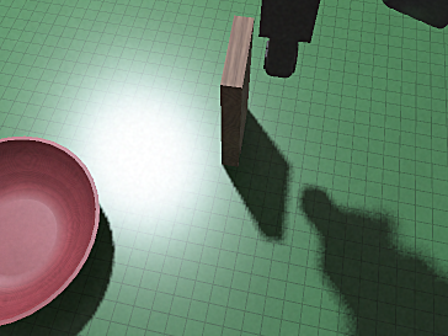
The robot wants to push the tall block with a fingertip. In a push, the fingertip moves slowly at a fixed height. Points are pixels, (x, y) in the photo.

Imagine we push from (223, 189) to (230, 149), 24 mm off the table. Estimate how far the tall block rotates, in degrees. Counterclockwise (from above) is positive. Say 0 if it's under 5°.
0
